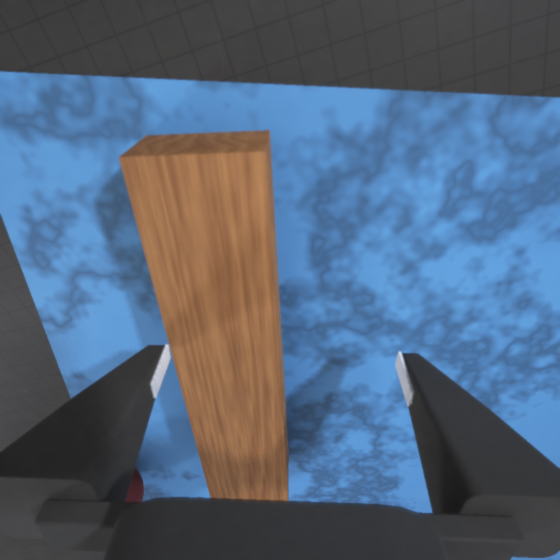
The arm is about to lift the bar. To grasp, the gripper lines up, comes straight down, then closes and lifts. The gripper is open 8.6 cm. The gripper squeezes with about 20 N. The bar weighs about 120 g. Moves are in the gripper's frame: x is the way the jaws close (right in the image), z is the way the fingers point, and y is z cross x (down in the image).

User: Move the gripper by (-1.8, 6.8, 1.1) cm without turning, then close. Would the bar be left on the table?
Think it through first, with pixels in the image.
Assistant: Open fingertips: (157, 433) and (329, 439)
Their height above the table: 1.7 cm
Way in: clear.
The fingers overlap it by 0.9 cm from their tips.
Width at the pads: 4.2 cm
Once gripped, the pads press on it head-on.
Weight: about 120 g
Center of mass: (233, 359), 4.9 cm horizontally from the middle of where it's gripped
The pads can hold that.
Answer: No
